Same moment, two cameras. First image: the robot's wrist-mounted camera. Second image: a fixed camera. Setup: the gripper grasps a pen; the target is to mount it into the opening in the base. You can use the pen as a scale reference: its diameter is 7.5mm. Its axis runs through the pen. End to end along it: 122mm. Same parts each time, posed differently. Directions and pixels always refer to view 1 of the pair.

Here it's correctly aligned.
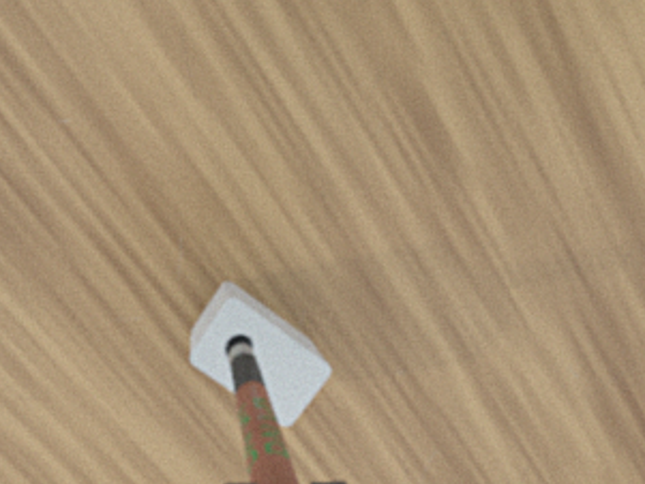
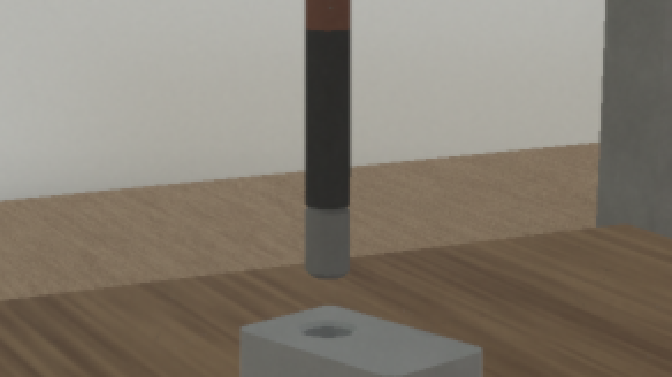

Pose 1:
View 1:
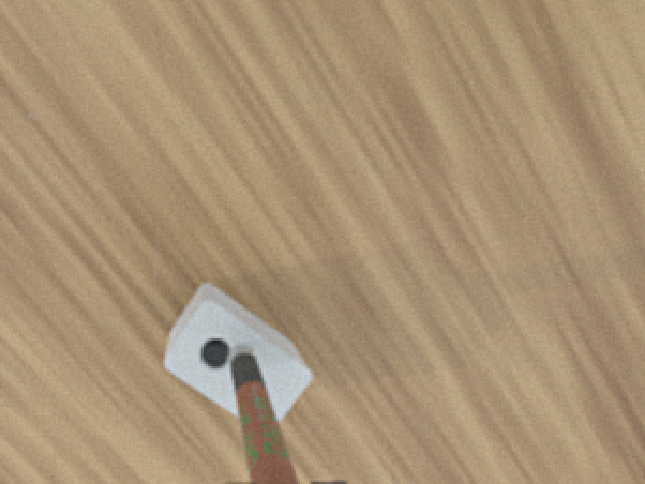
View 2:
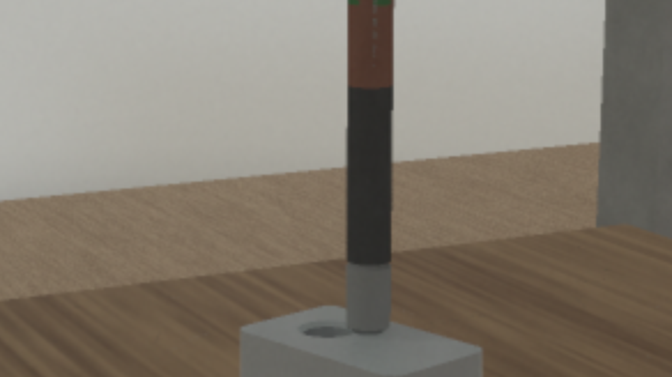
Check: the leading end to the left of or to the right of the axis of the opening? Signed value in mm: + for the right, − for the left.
7.1

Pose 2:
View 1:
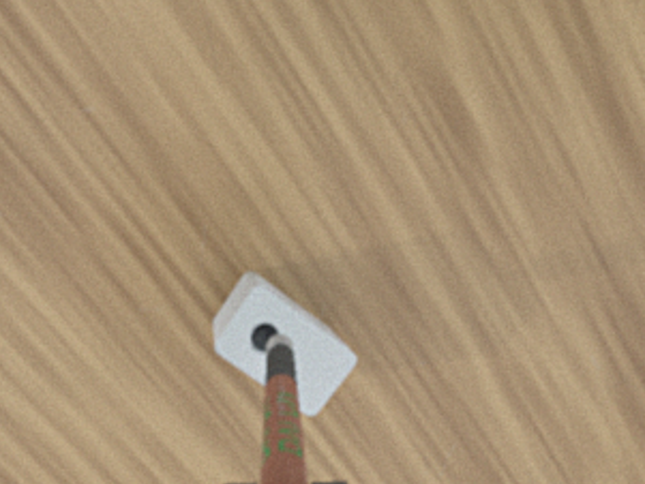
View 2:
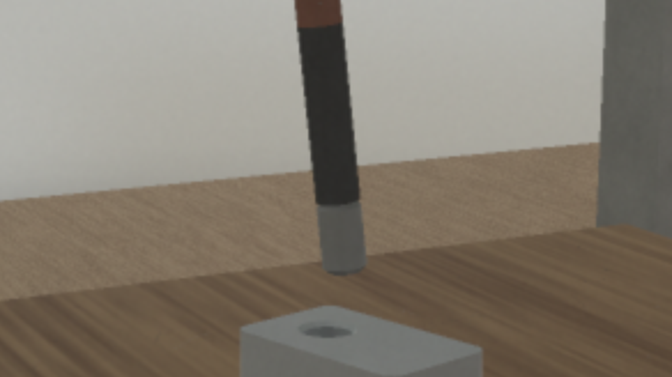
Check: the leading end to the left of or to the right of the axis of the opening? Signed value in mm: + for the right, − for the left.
3.1

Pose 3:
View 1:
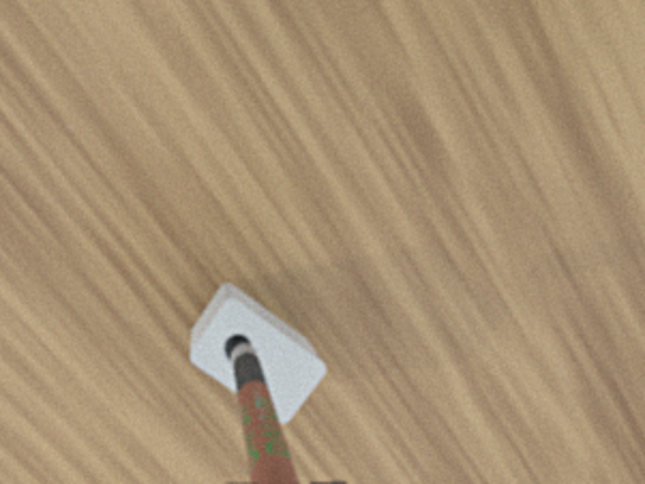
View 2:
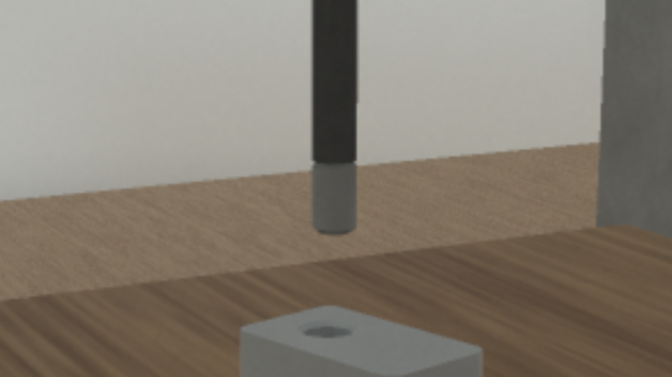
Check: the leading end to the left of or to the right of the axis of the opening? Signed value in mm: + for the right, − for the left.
0.9

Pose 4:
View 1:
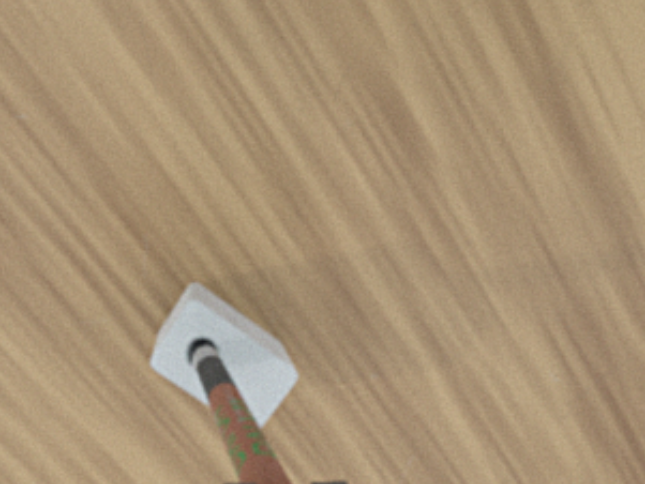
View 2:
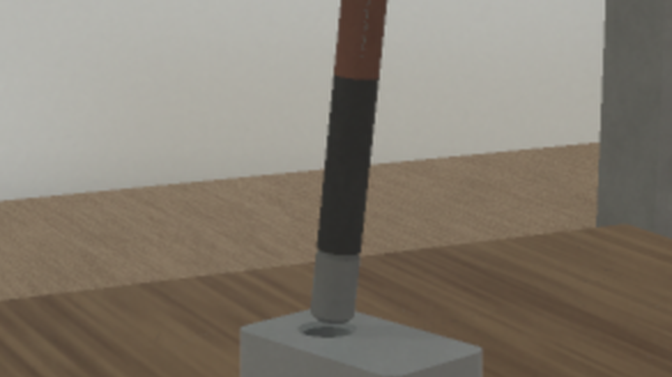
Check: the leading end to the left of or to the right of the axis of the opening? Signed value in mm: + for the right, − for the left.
0.9

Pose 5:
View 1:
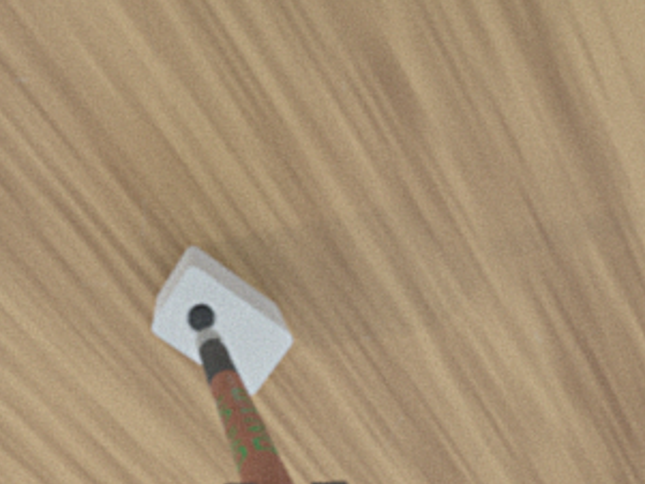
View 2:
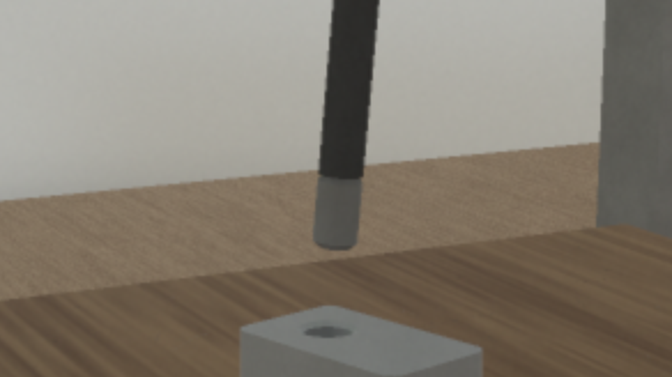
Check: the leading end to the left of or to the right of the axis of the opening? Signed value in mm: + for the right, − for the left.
1.6
